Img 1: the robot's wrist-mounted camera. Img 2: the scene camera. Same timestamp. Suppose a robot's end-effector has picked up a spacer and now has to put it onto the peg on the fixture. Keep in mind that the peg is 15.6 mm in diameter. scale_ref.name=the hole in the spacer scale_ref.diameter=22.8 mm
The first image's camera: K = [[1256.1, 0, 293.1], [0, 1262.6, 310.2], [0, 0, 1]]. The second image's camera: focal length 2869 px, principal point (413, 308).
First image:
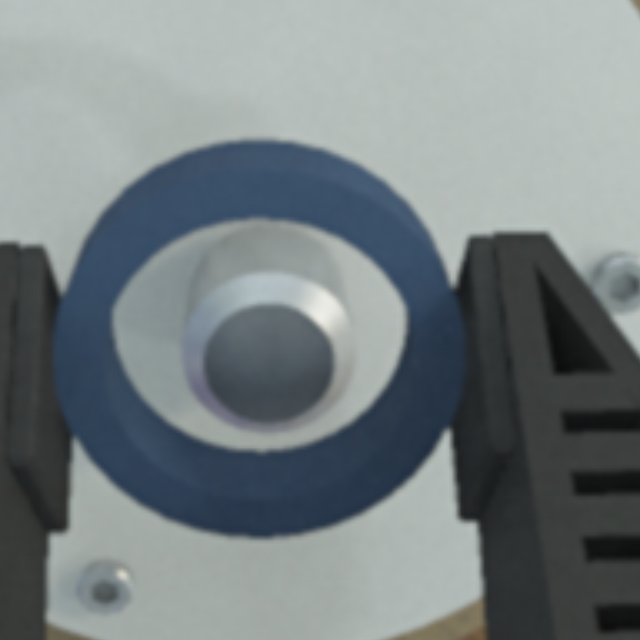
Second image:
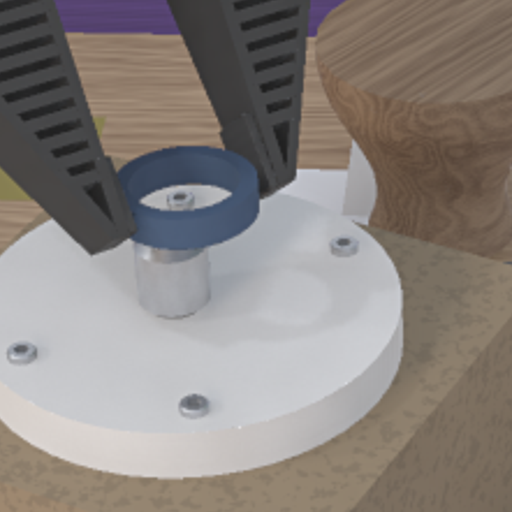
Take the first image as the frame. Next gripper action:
Swing the spacer's tail end 2.9 deg nearer to the camera, pivoting on its leading end. Shift the spacer 7.9 mm further from the camera. Then slide it straight on.
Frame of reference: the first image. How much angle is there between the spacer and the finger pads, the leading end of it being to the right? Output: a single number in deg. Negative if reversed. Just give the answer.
0.7
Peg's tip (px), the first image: (269, 364)
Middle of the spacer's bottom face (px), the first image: (260, 323)
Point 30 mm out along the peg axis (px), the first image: (274, 554)
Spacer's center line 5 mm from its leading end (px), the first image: (260, 352)
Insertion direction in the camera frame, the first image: [-0.03, -0.37, 0.93]
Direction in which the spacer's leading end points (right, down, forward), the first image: [-0.02, -0.42, 0.91]
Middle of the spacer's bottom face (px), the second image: (186, 212)
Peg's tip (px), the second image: (169, 234)
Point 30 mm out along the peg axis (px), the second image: (160, 112)
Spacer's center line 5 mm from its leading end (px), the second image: (185, 191)
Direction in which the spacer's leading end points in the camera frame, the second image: [0.04, 0.84, 0.54]
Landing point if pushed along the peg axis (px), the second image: (189, 251)
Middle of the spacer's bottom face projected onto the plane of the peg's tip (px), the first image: (259, 279)
